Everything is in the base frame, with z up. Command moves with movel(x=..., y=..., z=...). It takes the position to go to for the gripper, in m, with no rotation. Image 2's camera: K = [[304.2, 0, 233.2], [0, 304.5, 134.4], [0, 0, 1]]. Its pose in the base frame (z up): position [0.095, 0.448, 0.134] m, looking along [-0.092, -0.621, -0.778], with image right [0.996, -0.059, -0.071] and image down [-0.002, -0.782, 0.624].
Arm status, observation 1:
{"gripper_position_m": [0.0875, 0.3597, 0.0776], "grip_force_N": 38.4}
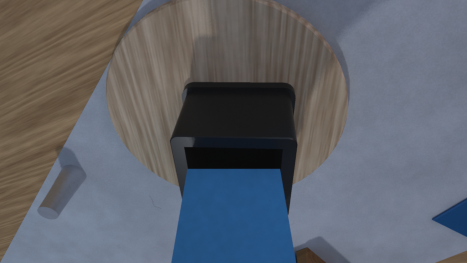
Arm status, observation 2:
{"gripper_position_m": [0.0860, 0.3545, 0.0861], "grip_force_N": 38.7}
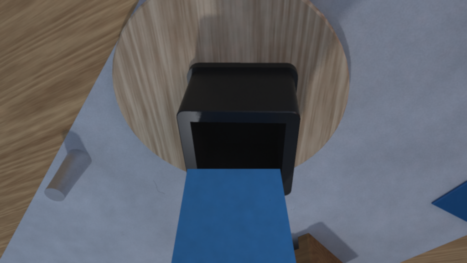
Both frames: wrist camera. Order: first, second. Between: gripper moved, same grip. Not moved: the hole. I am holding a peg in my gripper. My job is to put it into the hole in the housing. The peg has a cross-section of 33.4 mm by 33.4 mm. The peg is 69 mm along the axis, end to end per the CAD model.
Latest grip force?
38.7 N
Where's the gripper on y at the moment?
0.3545 m
